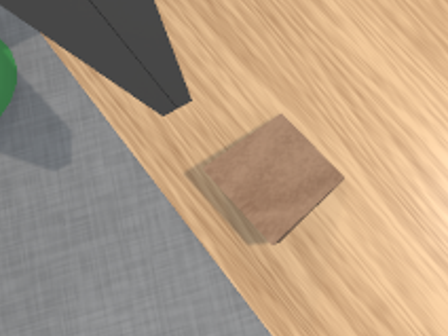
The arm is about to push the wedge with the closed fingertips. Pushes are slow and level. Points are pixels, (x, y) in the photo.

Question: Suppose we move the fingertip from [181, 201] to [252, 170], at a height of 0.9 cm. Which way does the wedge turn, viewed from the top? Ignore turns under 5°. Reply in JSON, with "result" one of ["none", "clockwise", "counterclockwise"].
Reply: {"result": "clockwise"}

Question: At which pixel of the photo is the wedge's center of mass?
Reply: [269, 183]

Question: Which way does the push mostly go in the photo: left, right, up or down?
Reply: right
